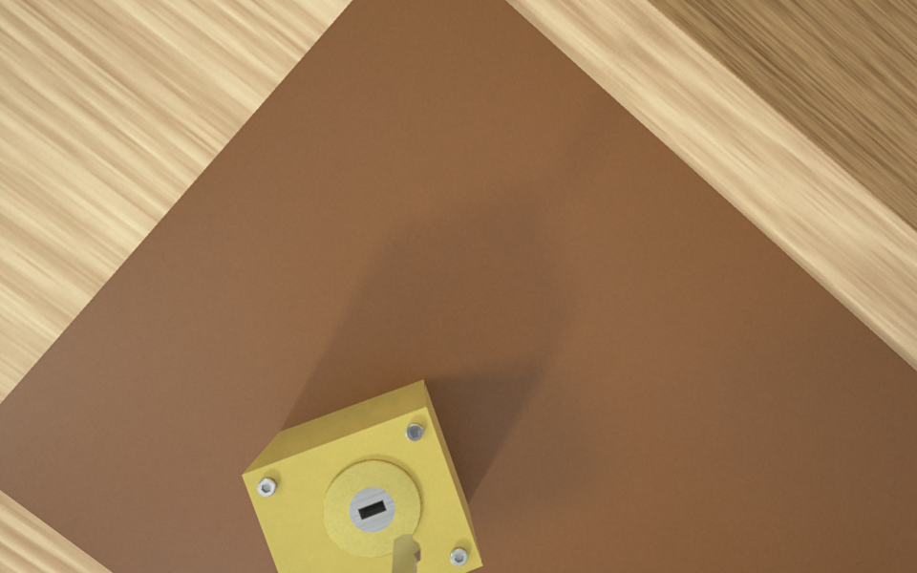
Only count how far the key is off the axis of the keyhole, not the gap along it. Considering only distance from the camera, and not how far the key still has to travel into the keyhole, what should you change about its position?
Move it closer to the camera
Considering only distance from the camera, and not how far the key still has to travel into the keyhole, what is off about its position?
It is too far from the camera
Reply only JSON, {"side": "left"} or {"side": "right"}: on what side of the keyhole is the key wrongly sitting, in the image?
{"side": "right"}
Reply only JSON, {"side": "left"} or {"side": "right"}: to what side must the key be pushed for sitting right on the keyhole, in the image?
{"side": "left"}
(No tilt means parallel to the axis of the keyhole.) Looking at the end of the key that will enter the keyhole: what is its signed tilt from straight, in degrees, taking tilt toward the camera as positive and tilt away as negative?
-4°
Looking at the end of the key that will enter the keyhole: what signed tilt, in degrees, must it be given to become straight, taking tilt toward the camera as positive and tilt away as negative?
4°
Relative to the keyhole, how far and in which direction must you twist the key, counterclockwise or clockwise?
Twist it 20° counterclockwise.
